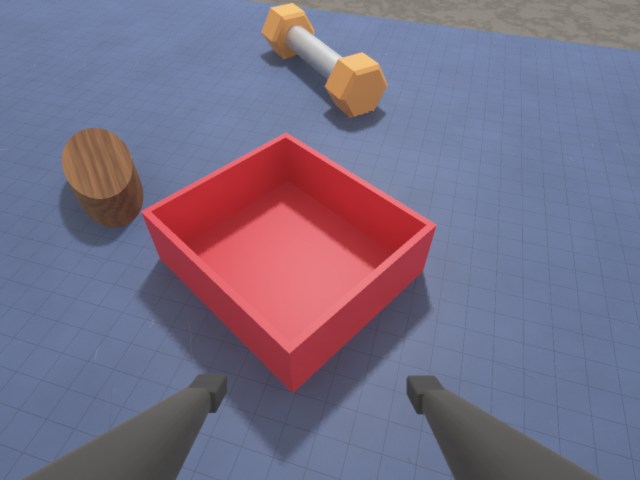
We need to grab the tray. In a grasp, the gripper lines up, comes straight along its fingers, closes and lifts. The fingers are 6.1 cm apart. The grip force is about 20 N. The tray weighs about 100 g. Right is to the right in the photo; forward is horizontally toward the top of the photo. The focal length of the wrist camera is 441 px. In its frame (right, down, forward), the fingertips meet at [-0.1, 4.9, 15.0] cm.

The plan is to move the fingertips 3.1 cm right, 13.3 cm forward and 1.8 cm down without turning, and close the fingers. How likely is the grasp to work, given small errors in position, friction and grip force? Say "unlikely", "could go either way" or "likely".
unlikely
